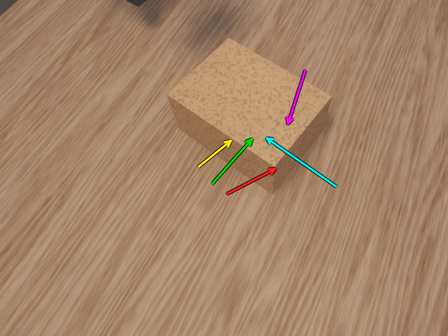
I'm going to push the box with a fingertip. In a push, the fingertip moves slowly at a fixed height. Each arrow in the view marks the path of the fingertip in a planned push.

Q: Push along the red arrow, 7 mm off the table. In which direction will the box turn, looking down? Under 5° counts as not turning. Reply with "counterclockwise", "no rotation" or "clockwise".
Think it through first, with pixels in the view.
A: The push goes from (227, 193) to (275, 169).
In the view, it goes mostly right.
The center of mass is at (249, 113). Projected to the push's height, it's at (250, 126).
The push's line passes below the center of mass.
Pushing right, below the center of mass, turns it counterclockwise.
Answer: counterclockwise
